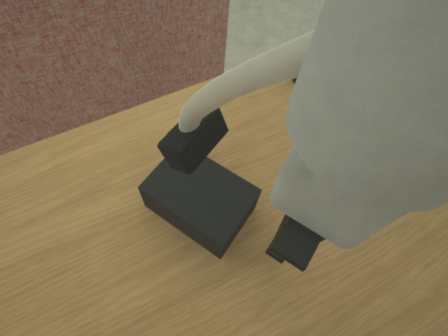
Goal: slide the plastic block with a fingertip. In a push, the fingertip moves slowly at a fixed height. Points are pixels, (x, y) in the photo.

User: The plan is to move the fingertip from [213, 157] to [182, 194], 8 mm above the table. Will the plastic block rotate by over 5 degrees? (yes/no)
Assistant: yes
